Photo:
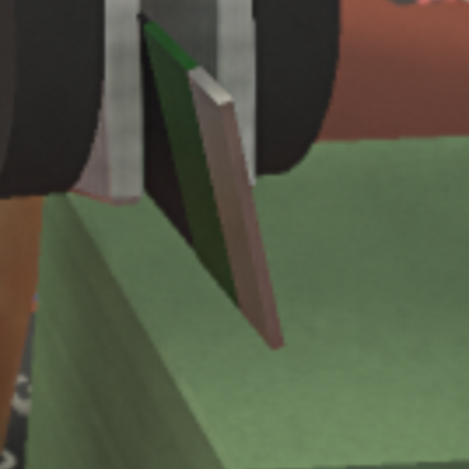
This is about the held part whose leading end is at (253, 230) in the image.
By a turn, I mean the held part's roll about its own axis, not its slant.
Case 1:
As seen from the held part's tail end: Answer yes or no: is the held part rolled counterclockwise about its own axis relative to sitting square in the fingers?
no
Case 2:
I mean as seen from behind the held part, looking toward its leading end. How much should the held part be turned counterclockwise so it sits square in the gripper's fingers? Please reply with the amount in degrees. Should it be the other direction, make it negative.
+18
